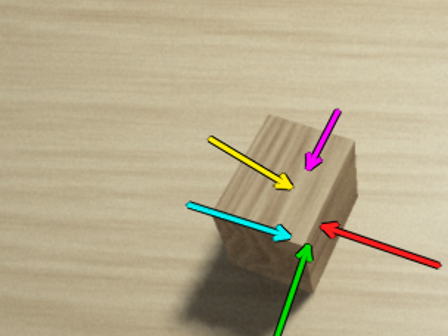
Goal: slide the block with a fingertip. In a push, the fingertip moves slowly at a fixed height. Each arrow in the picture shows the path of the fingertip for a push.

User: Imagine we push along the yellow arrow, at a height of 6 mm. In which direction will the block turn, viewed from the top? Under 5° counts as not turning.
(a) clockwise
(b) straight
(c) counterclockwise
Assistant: a
